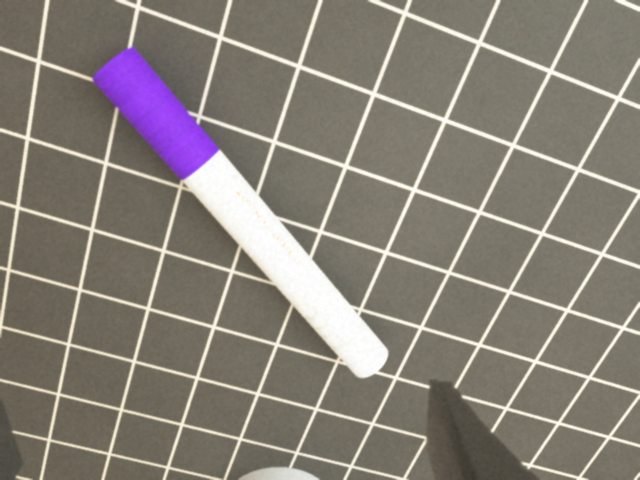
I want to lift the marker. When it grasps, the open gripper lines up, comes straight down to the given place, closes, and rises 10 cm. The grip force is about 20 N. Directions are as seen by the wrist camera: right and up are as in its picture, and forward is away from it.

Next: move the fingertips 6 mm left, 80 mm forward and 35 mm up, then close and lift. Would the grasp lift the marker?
No.
